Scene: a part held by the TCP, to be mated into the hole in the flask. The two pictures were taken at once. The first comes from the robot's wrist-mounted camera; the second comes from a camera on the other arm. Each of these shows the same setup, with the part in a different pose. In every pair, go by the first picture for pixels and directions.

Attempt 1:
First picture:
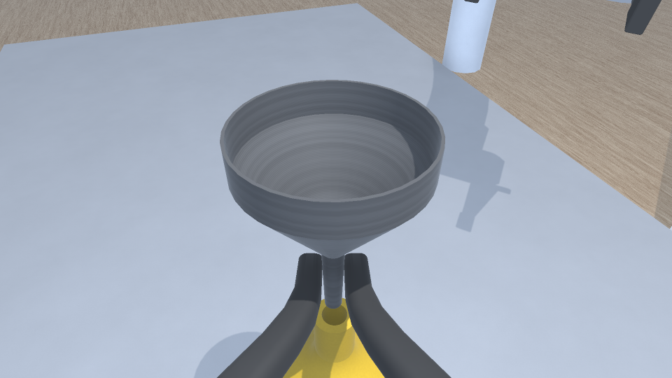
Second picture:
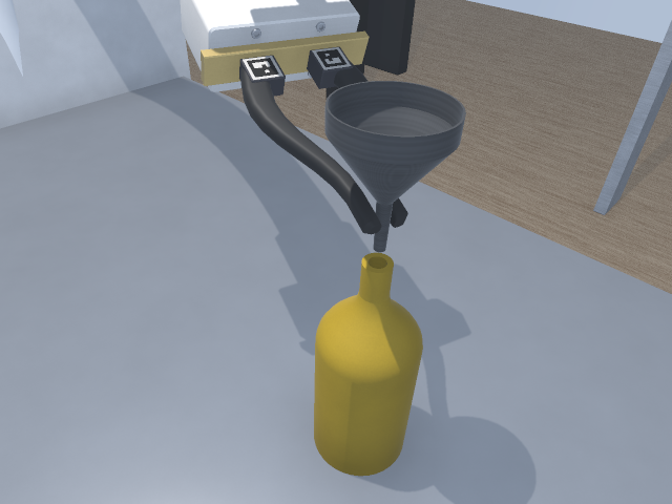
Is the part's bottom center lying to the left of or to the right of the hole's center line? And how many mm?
0 mm
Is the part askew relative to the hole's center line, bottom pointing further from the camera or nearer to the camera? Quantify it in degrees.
0°
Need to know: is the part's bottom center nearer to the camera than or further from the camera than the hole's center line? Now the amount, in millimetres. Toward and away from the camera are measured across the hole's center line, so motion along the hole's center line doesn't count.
0 mm
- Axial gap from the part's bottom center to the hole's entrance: 8 mm

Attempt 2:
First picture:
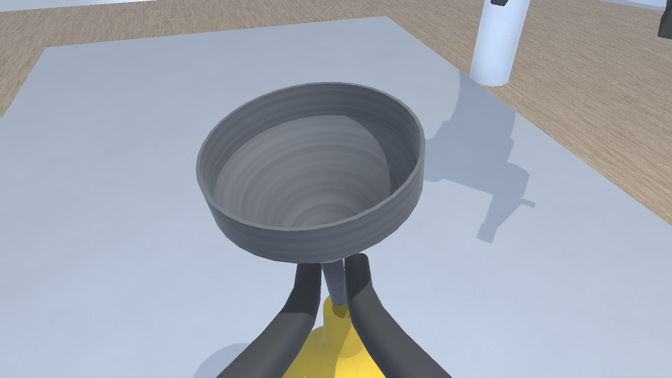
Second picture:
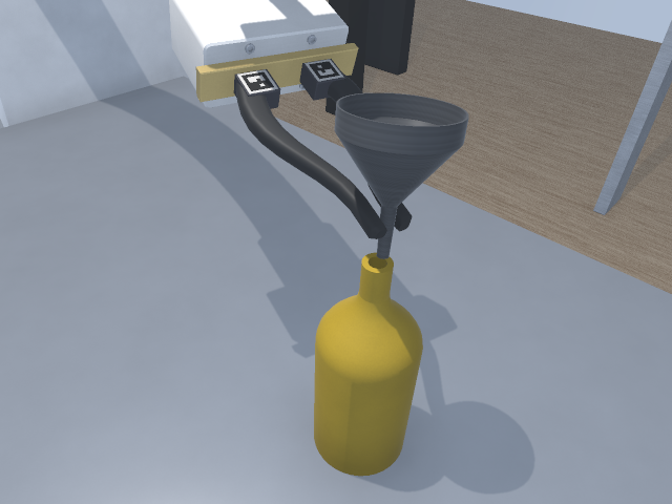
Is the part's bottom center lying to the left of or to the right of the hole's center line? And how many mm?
2 mm left
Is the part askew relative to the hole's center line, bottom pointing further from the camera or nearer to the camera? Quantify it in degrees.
7° further
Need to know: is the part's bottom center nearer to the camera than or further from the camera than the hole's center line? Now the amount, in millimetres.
1 mm further
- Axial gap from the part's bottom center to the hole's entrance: 4 mm
